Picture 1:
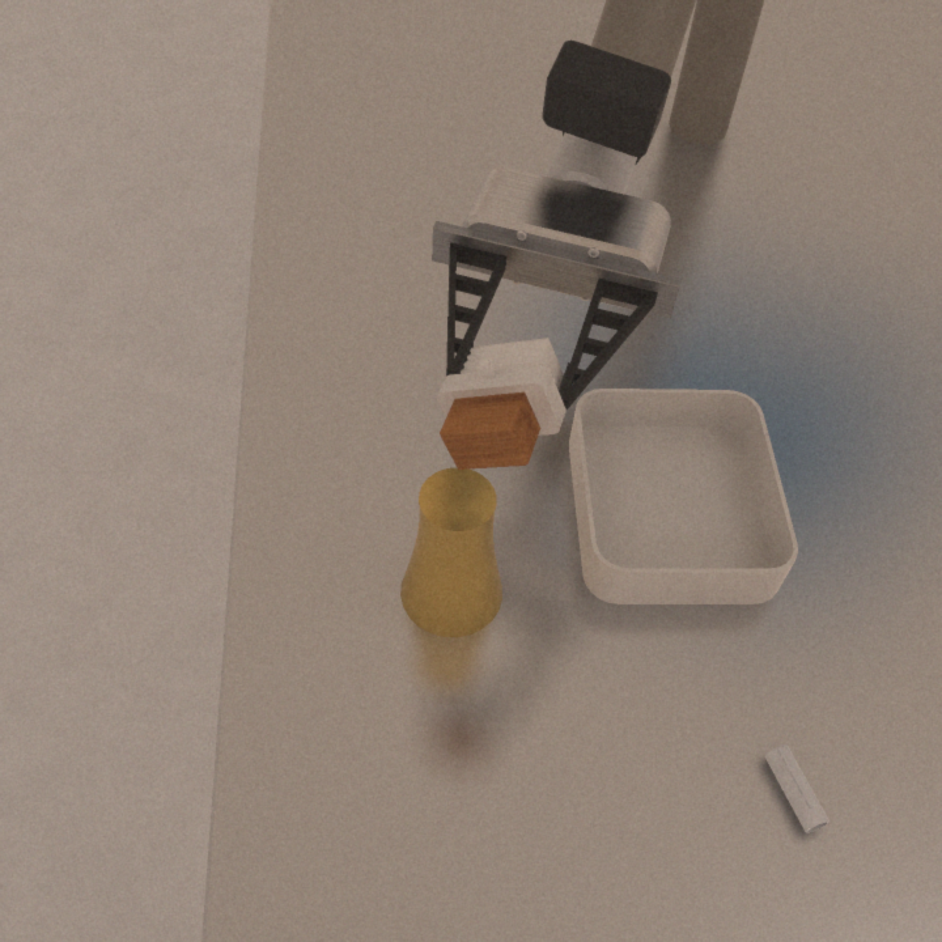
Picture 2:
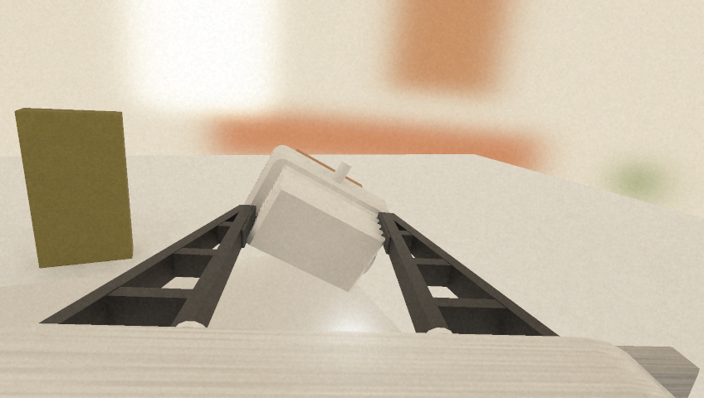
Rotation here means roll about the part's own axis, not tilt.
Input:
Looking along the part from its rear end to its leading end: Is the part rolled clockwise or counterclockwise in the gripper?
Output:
Clockwise
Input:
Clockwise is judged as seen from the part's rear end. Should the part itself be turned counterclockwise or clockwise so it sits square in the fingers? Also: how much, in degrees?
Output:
Counterclockwise, 26°
